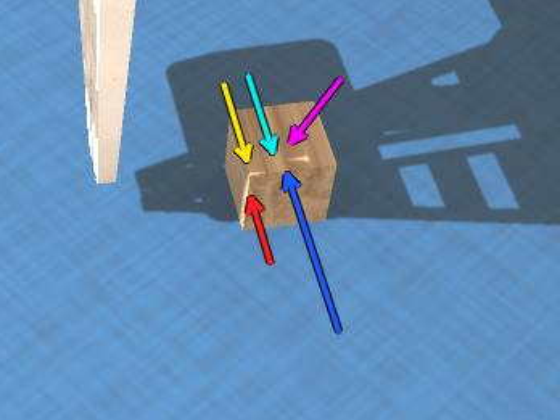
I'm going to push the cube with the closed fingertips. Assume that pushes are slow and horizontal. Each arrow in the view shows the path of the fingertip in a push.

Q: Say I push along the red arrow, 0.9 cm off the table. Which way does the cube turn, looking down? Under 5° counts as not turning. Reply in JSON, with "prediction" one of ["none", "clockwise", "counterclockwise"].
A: {"prediction": "clockwise"}
